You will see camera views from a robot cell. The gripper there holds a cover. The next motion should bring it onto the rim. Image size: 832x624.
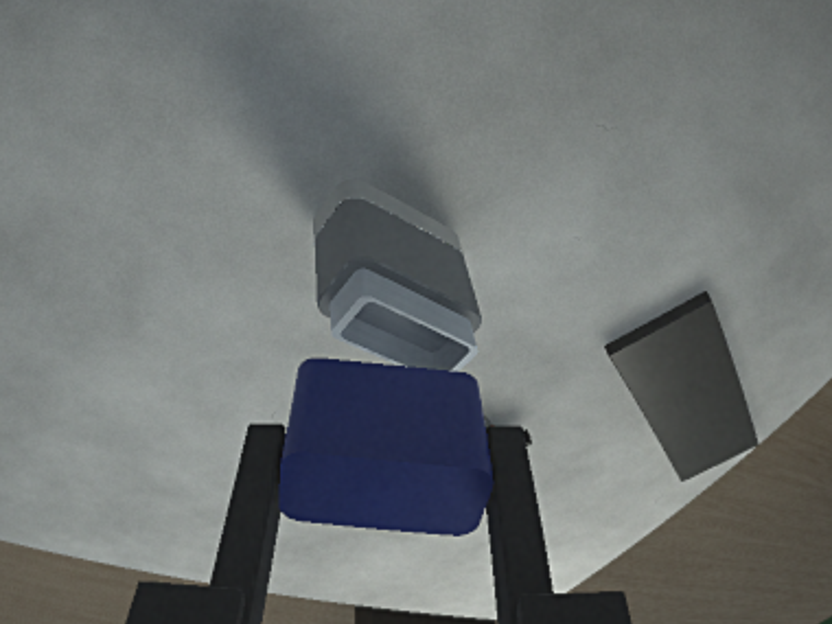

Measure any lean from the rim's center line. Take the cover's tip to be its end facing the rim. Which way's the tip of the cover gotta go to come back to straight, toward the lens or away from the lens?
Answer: Toward
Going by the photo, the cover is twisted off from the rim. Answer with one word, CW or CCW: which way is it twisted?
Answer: CCW
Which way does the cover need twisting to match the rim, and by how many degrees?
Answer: Clockwise, 28.1°
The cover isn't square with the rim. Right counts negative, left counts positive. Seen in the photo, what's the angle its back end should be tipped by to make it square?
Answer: -4.1°
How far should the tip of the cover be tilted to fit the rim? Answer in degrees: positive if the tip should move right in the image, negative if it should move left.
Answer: -4.1°
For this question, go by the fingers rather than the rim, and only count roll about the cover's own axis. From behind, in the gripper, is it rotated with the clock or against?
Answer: with
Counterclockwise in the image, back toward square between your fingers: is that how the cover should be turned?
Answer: Yes
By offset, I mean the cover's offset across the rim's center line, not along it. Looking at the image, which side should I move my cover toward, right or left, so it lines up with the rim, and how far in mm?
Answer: Right, 7 mm
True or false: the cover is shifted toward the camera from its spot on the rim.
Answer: True
